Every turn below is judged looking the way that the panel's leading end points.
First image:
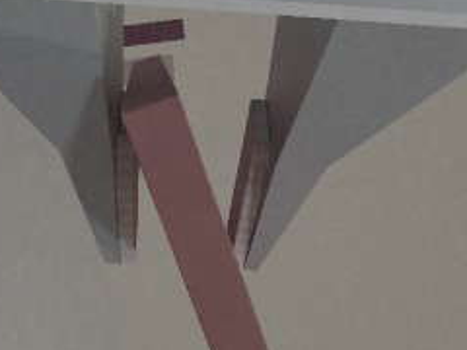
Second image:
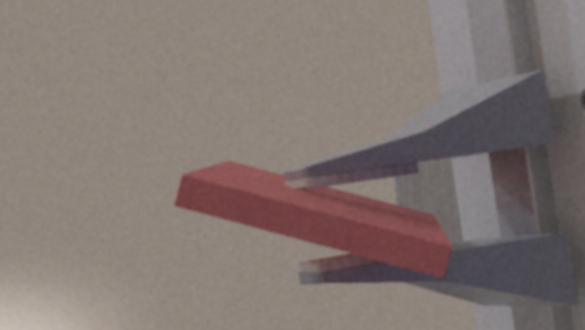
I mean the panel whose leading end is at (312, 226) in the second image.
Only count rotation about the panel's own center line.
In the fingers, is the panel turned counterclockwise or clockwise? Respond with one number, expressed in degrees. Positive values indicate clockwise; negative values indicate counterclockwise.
-23
